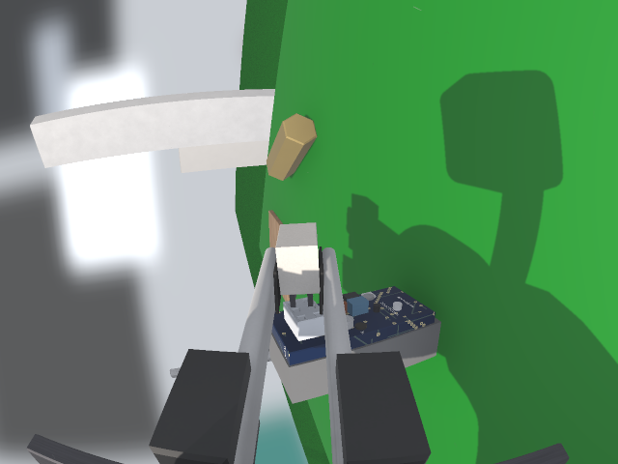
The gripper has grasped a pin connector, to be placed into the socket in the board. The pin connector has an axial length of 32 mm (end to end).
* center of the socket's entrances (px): (304, 308)
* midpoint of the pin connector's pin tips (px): (302, 295)
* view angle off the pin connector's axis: 56°
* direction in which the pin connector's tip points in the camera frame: [0.06, 0.92, 0.40]
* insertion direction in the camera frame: [0.04, 0.97, 0.25]
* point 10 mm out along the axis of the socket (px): (303, 289)
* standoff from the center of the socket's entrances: 0.006 m
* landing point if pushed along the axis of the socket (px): (302, 306)
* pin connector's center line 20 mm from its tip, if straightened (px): (299, 255)
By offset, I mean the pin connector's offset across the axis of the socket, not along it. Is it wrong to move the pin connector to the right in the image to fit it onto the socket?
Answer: No
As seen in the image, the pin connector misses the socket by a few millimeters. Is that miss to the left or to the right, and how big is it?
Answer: To the left, 1 mm
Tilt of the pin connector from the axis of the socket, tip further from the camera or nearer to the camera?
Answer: further
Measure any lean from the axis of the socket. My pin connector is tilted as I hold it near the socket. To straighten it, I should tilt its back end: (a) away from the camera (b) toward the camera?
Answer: a
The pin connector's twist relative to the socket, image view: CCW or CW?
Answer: CW
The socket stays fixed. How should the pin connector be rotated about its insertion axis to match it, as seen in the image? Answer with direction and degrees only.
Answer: counterclockwise 20 degrees
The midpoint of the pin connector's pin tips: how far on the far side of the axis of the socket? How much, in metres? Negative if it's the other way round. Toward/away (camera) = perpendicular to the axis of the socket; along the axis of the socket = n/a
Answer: 0.002
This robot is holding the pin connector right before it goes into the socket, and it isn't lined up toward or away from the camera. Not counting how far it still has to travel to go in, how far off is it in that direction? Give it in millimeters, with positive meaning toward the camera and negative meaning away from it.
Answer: -2 mm
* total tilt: 9°
